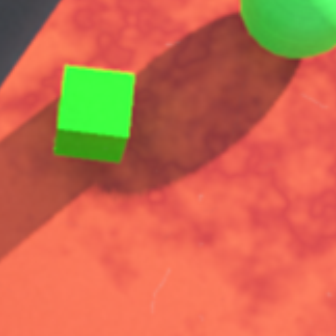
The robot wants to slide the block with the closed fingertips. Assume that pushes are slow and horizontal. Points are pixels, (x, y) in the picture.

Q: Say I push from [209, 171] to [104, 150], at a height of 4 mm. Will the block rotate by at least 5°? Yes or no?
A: Yes
